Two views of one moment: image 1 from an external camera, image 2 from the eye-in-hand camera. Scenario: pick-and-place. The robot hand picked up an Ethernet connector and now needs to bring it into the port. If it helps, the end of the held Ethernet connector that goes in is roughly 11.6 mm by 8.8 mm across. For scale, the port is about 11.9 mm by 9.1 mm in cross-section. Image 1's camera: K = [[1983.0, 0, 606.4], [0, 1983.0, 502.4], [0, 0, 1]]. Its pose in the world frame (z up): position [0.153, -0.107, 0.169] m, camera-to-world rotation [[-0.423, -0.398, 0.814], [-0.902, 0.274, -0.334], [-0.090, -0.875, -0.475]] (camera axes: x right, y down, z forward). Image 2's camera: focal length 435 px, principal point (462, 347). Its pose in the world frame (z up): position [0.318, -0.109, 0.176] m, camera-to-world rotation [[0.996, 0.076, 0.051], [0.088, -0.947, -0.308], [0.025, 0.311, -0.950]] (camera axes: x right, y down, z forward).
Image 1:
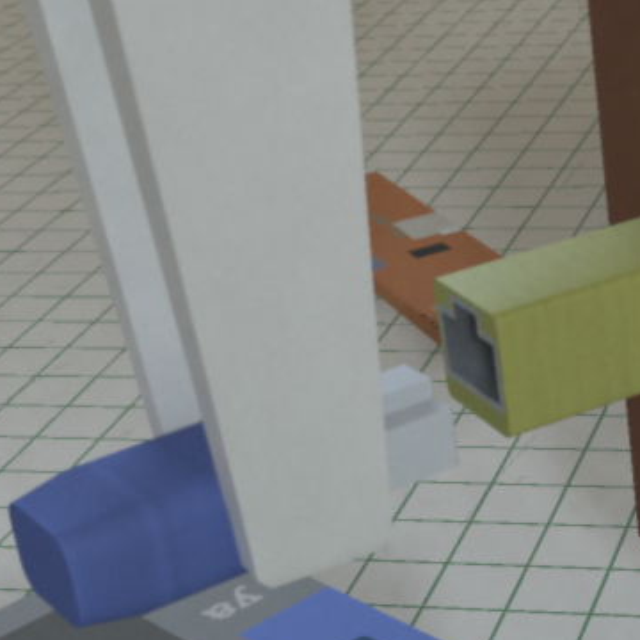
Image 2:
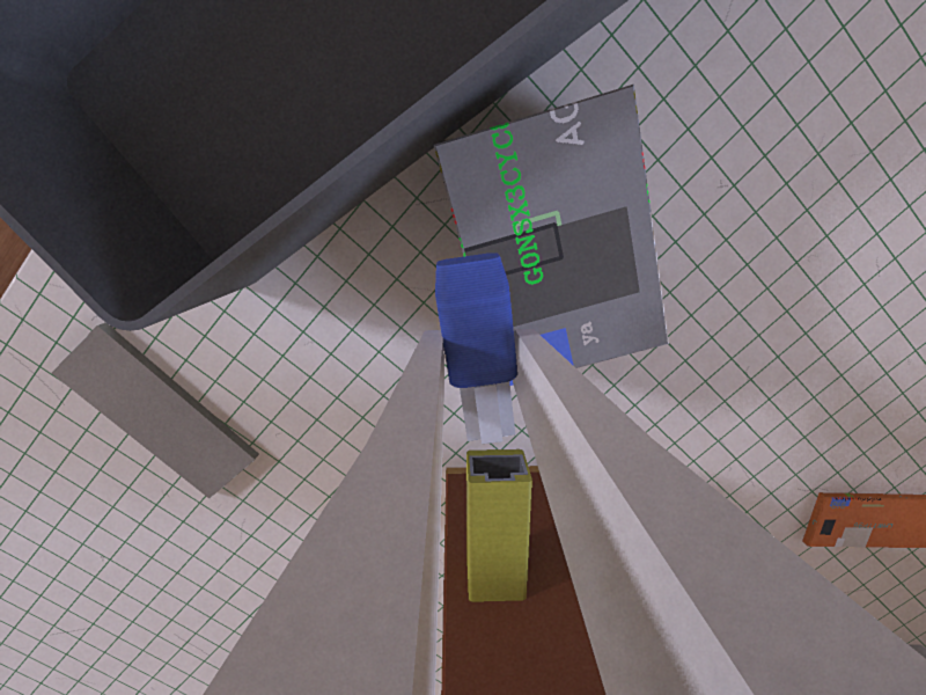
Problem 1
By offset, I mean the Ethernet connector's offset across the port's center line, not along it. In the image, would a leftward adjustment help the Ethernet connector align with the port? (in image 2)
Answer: No
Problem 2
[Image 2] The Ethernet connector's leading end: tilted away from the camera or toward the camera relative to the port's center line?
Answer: Away
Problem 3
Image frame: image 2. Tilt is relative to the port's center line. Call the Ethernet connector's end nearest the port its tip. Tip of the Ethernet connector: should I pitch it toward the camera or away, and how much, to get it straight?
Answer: Toward, 2°
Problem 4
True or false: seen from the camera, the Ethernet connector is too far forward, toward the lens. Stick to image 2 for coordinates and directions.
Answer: False
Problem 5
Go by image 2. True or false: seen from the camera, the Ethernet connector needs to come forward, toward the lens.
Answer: True
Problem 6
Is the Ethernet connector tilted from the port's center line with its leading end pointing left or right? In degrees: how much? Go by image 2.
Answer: 7° right
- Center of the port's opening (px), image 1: (470, 357)
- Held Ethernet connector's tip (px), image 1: (425, 418)
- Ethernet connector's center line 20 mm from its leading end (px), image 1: (256, 483)
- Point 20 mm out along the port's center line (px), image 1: (294, 413)
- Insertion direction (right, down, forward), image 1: [0.86, -0.31, 0.41]
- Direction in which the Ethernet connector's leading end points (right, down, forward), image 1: [0.79, -0.34, 0.51]
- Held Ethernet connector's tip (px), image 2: (490, 431)
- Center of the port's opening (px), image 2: (497, 465)
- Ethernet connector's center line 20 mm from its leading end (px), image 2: (480, 356)
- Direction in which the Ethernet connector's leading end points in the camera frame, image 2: [0.14, 0.94, 0.33]
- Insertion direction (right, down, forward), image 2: [0.01, 0.95, 0.31]
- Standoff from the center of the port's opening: 6.7 mm
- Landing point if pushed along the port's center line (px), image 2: (490, 455)
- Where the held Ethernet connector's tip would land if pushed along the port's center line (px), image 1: (482, 399)
